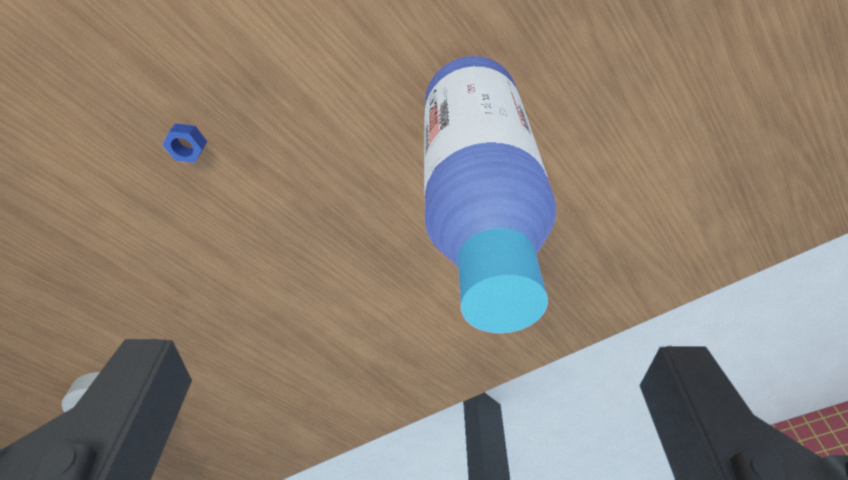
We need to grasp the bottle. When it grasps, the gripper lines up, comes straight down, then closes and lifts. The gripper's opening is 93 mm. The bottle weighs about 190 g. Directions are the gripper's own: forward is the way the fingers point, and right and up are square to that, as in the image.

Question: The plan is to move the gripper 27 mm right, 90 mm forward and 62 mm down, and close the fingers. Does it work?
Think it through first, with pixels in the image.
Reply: Open fingertips: [372, 271] and [593, 274]
Their height above the table: 111 mm
Way in: clear.
The fingers overlap it by 8 mm from their tips.
They meet a corner or a slope.
That's too steep for friction to hold.
Answer: No.
